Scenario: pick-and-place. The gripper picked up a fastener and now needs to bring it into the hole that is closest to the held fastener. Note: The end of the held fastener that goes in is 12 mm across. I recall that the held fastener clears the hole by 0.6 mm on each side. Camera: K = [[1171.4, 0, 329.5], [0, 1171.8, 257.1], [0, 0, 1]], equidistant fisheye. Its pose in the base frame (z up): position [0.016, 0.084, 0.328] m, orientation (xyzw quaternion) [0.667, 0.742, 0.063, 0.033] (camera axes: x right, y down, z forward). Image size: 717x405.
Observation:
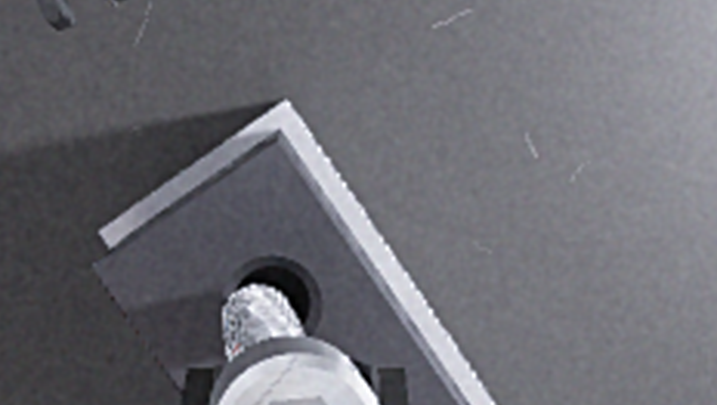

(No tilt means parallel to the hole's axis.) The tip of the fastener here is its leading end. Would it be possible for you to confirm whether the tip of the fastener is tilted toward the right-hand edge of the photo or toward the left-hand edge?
It is tilted toward the left-hand edge.

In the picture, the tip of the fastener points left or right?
left

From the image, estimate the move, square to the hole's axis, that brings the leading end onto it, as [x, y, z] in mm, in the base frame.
[-1.8, 2.3, 0.0]

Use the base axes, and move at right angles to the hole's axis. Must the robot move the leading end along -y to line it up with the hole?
No

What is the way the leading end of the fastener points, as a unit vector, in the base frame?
[0.02, -0.09, -1.00]

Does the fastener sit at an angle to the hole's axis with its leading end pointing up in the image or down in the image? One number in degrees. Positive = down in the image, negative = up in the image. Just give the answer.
1

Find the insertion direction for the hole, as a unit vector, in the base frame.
[0.00, 0.00, -1.00]
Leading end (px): x=256, y=319
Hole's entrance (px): x=271, y=305
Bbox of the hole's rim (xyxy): [233, 267, 310, 343]
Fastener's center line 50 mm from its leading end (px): x=281, y=390
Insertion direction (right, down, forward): [-0.03, -0.14, 0.99]
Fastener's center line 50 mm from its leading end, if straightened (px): x=245, y=395
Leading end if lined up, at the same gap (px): x=271, y=310
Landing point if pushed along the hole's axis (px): x=257, y=314
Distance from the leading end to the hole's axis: 3 mm
